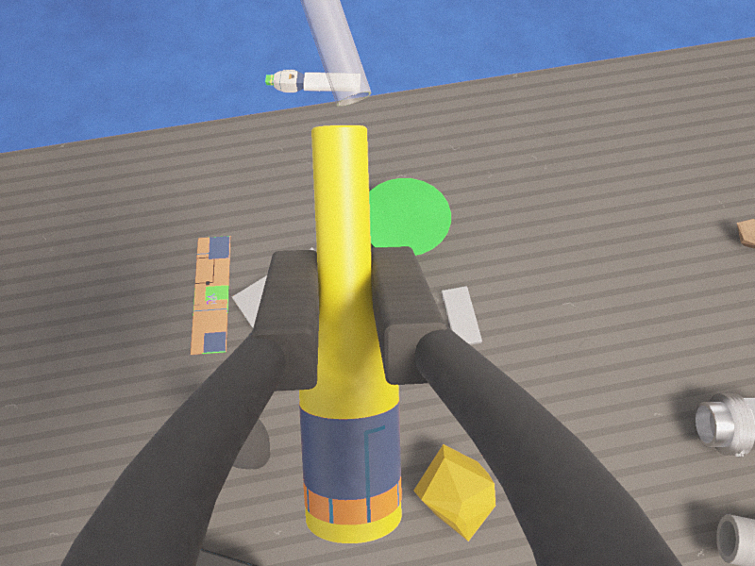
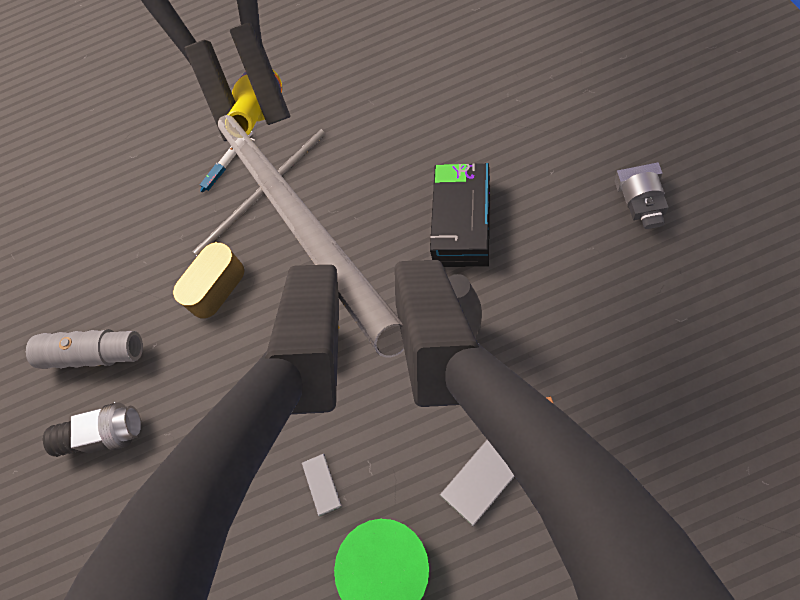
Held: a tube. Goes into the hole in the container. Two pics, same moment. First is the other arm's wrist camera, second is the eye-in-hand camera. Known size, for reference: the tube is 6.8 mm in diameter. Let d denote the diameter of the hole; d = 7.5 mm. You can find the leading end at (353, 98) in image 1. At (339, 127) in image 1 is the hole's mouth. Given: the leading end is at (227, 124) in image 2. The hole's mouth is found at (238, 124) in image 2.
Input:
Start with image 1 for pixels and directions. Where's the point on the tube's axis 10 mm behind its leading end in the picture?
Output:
(335, 46)
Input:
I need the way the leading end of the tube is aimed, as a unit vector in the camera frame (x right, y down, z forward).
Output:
[0.33, 0.94, 0.07]
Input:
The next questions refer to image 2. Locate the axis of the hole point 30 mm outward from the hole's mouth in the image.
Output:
(226, 144)
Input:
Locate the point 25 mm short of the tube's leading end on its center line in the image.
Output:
(240, 141)
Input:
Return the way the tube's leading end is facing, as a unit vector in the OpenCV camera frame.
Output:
[-0.39, -0.45, 0.80]
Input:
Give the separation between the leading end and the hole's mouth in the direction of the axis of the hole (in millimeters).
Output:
5
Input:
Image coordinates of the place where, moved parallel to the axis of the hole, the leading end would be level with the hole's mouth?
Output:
(229, 121)
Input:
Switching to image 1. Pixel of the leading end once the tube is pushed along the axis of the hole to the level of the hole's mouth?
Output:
(354, 126)
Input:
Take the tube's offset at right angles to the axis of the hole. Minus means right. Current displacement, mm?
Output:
-3 mm
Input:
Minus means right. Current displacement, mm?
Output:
-3 mm
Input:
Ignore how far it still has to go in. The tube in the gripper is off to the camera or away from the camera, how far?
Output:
To the camera, 2 mm.
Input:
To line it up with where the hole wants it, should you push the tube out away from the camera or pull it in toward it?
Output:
Push out
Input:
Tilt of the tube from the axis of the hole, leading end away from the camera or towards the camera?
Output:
towards
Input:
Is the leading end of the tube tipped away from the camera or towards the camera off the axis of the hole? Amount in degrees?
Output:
6.7 deg towards
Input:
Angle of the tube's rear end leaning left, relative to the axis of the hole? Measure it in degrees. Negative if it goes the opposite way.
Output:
17.4
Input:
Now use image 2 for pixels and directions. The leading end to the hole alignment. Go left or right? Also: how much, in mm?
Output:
3 mm right
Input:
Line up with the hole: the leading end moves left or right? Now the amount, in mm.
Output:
3 mm right
